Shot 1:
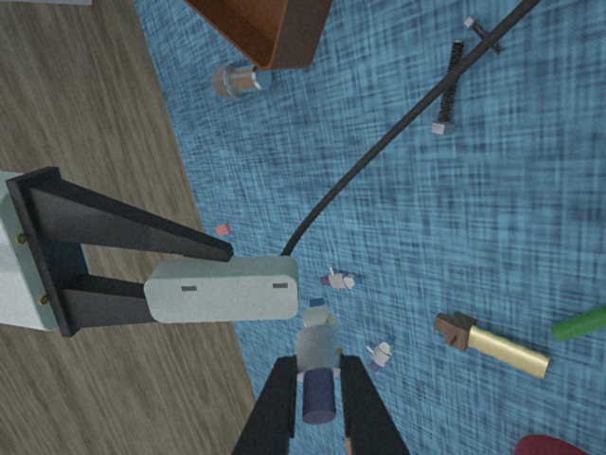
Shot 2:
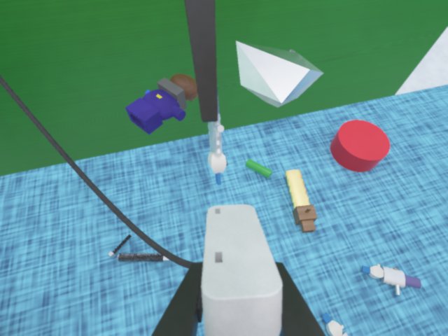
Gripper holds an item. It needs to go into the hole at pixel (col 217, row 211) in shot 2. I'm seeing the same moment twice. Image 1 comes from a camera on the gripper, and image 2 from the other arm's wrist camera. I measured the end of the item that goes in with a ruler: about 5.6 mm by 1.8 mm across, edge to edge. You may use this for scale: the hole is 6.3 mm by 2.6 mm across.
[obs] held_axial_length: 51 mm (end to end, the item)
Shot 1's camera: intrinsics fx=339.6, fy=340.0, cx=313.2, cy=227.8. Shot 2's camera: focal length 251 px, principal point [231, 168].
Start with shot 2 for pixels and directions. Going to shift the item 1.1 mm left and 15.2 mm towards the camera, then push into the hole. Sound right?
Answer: Not yet. Twist the item 12° clockwise, as seen from its back end. Then make that move, and guide it straight in.
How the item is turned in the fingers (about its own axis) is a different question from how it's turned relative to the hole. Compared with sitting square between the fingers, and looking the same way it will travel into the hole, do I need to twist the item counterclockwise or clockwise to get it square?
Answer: clockwise
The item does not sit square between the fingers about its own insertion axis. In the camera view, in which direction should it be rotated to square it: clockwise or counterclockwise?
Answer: Clockwise
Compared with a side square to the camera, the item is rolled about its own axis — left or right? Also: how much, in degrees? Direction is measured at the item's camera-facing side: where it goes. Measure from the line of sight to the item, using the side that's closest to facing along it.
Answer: Unclear from this view: somewhere between 13° left and 32° right. I'd look again from closer, or from another side.
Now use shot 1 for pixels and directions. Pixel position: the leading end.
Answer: [317, 300]
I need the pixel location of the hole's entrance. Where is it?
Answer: [280, 285]
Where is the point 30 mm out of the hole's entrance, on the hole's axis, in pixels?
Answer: [274, 337]
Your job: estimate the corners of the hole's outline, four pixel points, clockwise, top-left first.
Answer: [272, 283], [287, 282], [288, 287], [273, 288]
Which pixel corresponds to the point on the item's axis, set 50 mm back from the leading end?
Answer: [319, 413]
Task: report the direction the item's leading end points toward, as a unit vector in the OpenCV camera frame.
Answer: [0.00, -0.41, 0.91]
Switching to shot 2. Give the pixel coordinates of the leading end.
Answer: [218, 183]
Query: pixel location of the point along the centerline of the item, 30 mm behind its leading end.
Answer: [214, 128]
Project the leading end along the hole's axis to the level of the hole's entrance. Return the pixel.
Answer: [219, 199]
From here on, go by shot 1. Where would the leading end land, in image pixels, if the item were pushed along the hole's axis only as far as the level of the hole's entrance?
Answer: [316, 286]
